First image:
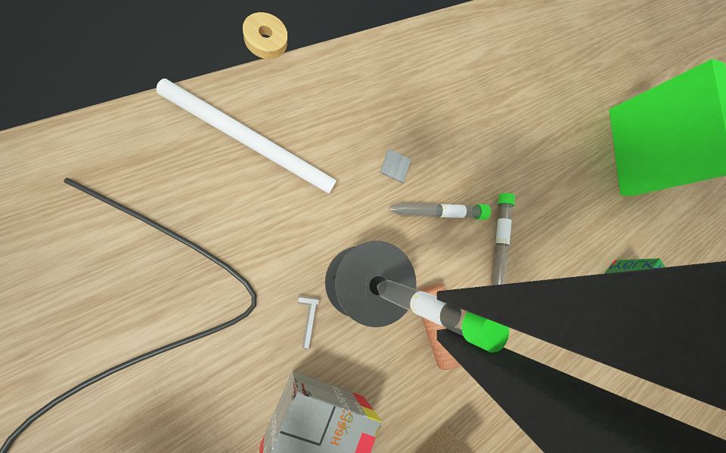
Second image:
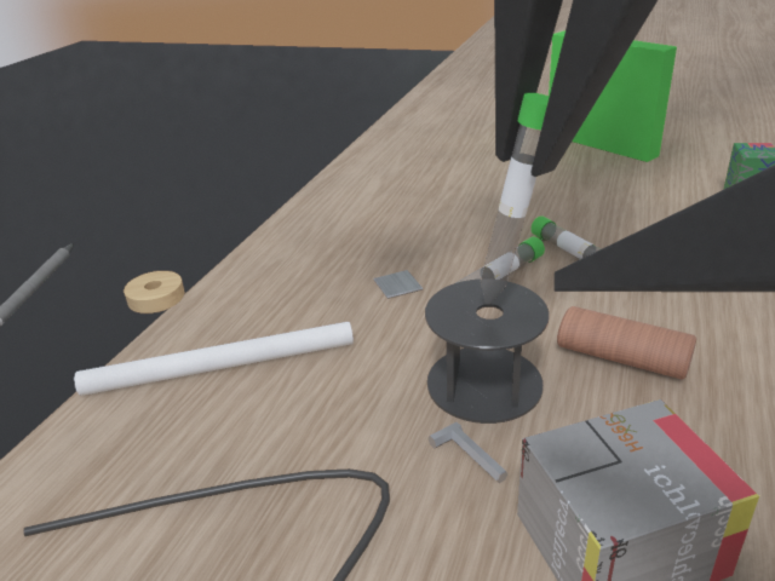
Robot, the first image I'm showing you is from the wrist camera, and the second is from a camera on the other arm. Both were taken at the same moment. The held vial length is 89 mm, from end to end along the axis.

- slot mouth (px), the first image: (378, 285)
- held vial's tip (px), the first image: (378, 286)
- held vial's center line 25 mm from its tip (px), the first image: (399, 294)
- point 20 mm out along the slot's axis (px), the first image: (389, 287)
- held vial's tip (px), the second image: (488, 302)
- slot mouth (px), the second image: (489, 311)
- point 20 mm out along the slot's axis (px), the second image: (490, 271)
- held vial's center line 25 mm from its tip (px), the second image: (501, 252)
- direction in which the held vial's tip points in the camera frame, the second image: [-0.14, 0.83, 0.54]
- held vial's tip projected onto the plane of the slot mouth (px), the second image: (487, 312)
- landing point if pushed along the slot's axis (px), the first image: (376, 285)
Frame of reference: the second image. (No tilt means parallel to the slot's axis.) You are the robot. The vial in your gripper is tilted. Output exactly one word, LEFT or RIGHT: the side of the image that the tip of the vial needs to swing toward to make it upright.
RIGHT
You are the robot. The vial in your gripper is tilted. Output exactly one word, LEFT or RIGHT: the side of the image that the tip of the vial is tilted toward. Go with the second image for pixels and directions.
LEFT
